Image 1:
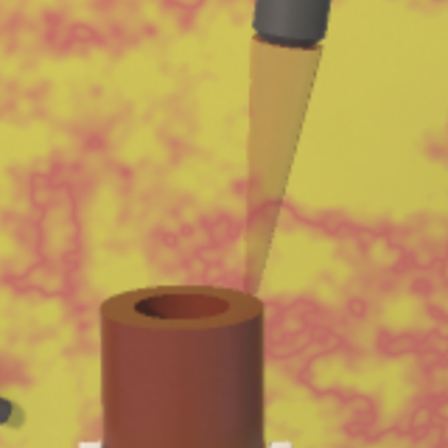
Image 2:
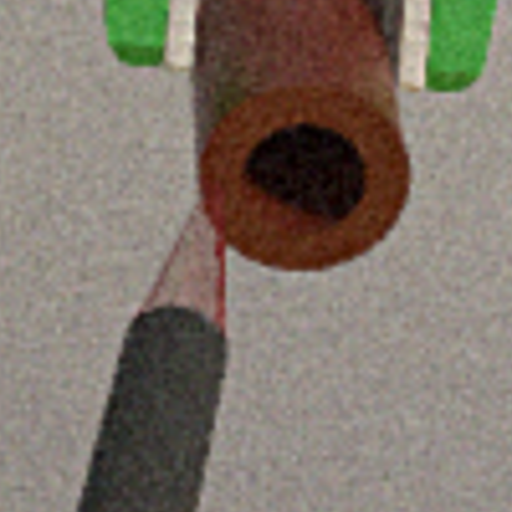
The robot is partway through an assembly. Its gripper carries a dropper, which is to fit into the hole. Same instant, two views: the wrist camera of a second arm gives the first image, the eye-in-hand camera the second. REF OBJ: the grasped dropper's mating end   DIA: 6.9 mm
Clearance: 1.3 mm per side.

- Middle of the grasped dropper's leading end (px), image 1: (250, 291)
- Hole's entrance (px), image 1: (182, 306)
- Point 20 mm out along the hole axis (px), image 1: (179, 102)
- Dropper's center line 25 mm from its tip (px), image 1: (287, 42)
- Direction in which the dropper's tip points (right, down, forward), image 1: [-0.13, 0.97, 0.21]
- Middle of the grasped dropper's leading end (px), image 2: (213, 191)
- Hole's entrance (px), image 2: (304, 179)
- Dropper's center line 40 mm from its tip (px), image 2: (150, 458)
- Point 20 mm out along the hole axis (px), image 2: (322, 322)
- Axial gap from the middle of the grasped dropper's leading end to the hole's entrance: 1.1 mm
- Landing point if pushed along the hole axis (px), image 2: (212, 184)
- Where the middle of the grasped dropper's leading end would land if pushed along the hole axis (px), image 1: (250, 302)
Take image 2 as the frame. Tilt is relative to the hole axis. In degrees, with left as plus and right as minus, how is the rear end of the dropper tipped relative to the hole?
+7.1°
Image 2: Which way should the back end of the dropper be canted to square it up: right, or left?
It should be canted right.
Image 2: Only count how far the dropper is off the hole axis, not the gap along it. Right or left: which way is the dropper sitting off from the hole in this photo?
left
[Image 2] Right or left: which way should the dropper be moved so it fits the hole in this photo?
right
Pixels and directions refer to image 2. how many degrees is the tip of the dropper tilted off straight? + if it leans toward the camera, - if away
-5.9°
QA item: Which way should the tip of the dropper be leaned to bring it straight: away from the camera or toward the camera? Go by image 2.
The tip should be leaned 5.9° toward the camera.
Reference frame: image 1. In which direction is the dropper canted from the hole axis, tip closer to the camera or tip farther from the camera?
Farther
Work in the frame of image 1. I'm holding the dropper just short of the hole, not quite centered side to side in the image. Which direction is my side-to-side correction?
Leftward.
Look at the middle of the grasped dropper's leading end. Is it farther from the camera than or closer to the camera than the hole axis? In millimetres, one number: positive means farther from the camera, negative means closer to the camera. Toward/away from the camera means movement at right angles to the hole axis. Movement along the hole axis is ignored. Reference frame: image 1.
1.3
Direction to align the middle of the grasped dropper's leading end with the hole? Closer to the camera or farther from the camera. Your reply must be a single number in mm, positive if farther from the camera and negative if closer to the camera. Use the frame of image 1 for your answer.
-1.3
